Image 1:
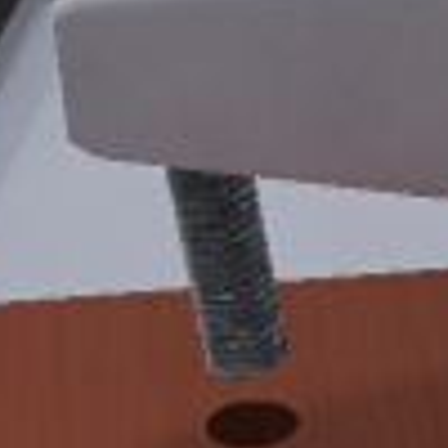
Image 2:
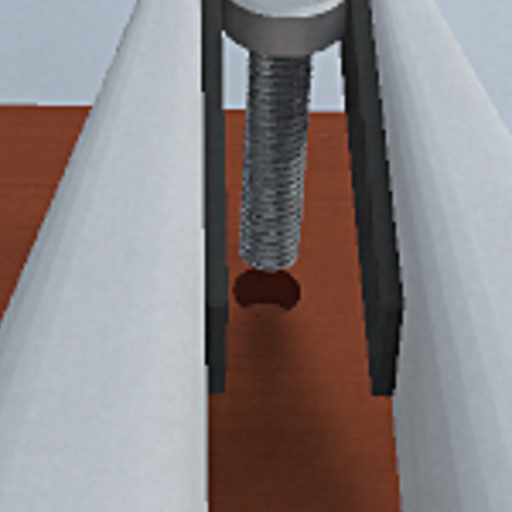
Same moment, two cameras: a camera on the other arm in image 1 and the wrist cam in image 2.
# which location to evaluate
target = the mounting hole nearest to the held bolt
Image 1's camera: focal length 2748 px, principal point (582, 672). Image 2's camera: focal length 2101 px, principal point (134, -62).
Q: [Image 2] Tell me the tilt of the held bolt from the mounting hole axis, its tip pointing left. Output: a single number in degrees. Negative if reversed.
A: 0.4
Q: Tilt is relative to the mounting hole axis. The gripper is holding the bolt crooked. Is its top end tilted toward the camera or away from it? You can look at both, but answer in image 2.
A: away
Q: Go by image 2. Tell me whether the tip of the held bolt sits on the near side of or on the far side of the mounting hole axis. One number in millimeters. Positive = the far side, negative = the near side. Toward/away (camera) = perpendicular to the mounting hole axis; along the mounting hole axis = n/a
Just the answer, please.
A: -0.1
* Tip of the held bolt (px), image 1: (247, 358)
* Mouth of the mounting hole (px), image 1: (252, 424)
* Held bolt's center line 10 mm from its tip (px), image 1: (216, 204)
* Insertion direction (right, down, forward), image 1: [0.00, 0.80, 0.59]
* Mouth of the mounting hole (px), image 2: (266, 290)
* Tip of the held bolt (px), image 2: (268, 252)
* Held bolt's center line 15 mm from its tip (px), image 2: (277, 101)
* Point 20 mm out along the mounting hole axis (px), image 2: (275, 108)
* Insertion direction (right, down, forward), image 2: [0.00, 0.80, 0.60]
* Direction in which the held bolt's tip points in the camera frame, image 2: [-0.01, 0.86, 0.52]
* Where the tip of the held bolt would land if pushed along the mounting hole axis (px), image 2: (266, 291)
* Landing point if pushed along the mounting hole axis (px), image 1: (253, 423)
